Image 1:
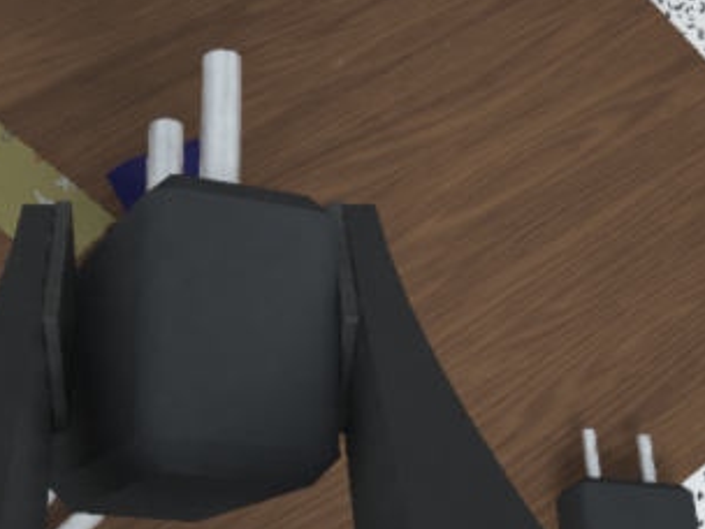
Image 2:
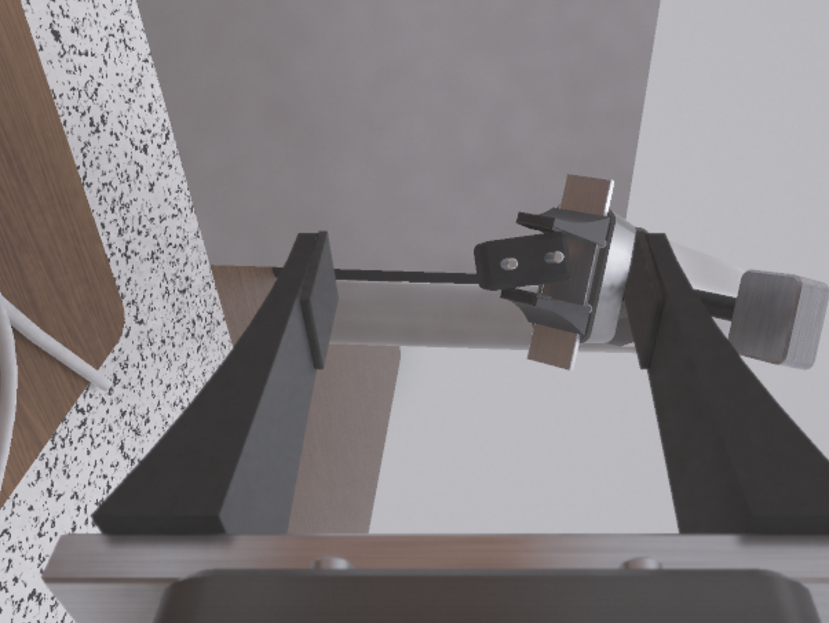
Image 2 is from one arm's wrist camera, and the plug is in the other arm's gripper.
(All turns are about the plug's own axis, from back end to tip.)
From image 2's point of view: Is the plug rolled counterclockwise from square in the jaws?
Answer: Yes
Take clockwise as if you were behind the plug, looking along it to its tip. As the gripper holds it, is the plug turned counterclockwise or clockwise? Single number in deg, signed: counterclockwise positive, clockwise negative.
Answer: -20.3
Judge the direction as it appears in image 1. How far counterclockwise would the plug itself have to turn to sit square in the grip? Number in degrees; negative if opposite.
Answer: +20.3
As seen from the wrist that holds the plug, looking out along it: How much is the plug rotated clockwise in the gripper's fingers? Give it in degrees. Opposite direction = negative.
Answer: +20.3
